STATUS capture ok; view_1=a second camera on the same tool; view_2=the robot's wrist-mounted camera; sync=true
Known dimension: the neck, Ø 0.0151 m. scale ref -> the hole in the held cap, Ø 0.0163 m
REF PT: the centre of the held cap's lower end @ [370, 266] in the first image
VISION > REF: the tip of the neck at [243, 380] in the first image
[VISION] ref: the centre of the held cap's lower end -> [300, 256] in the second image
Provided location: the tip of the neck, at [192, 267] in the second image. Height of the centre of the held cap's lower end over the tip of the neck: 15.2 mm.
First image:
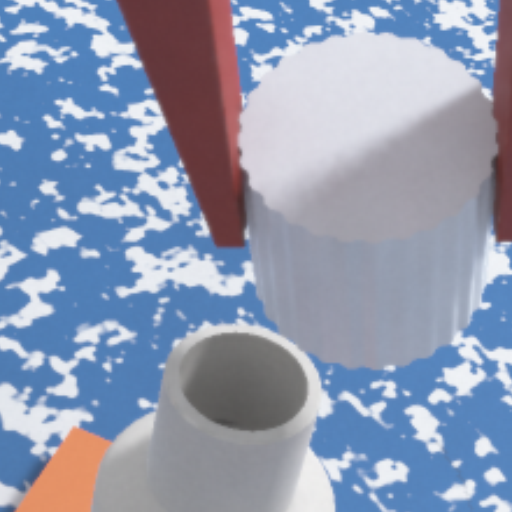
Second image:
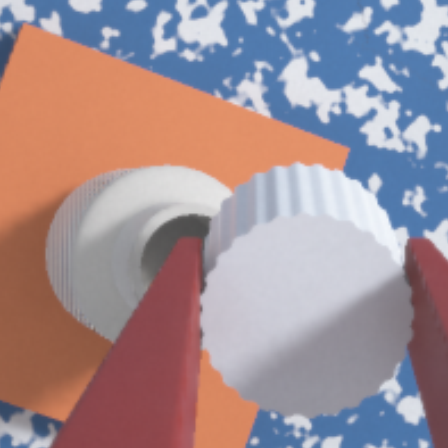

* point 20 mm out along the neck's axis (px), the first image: [280, 225]
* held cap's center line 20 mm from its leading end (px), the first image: [367, 135]
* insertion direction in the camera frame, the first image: [-0.18, 0.75, 0.63]
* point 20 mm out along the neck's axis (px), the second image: [228, 275]
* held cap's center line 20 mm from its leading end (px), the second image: [306, 315]
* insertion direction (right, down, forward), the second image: [-0.22, 0.02, 0.98]
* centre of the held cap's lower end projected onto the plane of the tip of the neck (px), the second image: [267, 252]
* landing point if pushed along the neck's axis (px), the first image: [337, 379]
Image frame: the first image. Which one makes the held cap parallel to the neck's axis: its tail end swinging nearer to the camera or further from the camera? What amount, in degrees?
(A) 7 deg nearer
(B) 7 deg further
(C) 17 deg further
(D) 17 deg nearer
C
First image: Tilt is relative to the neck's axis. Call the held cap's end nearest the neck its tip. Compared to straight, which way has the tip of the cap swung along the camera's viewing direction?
Away from the camera
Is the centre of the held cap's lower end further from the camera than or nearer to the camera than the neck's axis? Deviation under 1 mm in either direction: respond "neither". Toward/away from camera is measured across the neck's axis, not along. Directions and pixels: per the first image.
further
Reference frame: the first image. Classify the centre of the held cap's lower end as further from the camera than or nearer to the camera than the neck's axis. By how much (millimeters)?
further, 3.2 mm
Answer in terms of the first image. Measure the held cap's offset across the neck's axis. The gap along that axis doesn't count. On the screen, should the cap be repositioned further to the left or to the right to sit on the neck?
It should be repositioned further to the left.
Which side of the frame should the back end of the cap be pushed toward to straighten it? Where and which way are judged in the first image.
Right
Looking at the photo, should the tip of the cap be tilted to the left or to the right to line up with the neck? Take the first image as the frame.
To the left.
